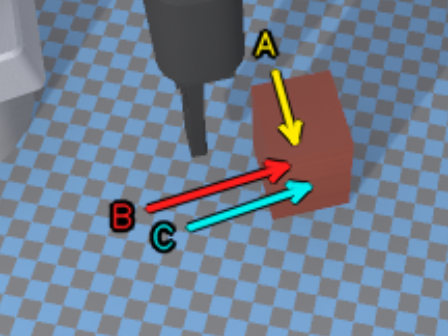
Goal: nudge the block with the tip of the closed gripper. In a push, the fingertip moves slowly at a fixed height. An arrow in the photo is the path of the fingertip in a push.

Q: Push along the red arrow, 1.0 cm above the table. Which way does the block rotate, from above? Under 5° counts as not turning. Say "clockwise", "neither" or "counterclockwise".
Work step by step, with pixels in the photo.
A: The push goes from [149, 208] to [285, 166].
In the photo, it goes mostly right.
The center of mass is at [301, 145]. Projected to the push's height, it's at [300, 161].
The push's line passes through the center of mass.
Pushing right, through the center of mass, slides it with almost no turn.
Answer: neither
